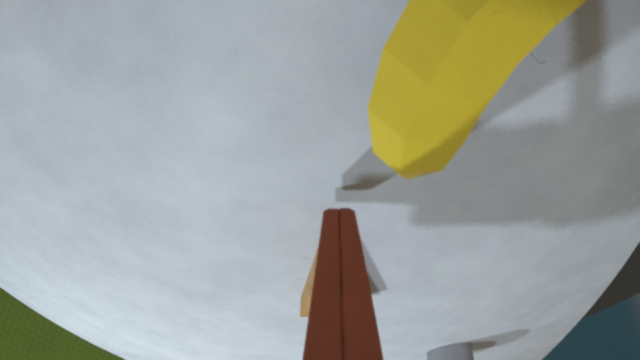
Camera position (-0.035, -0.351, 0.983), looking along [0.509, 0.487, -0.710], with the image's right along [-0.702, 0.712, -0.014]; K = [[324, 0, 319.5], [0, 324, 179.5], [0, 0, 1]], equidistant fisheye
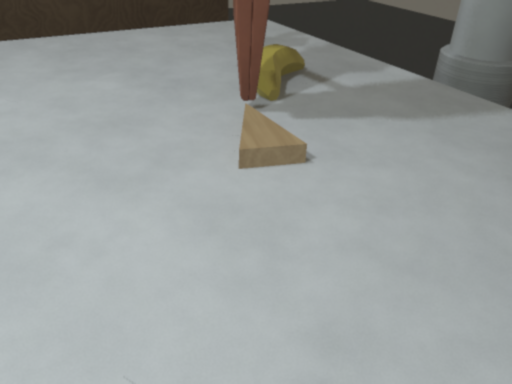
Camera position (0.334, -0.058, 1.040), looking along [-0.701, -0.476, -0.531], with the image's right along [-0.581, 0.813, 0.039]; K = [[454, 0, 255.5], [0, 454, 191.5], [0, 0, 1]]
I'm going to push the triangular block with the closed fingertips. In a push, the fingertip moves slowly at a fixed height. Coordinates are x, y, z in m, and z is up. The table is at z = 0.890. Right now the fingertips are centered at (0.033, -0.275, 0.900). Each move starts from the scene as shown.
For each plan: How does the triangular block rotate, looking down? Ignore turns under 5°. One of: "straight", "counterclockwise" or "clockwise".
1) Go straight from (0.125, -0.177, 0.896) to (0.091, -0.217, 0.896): straight
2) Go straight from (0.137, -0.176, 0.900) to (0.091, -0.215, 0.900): straight
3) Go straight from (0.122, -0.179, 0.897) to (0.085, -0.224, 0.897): straight
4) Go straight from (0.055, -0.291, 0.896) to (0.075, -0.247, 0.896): clockwise
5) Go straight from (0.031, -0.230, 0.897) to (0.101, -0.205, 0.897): clockwise
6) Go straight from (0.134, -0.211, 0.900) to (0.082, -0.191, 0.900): counterclockwise
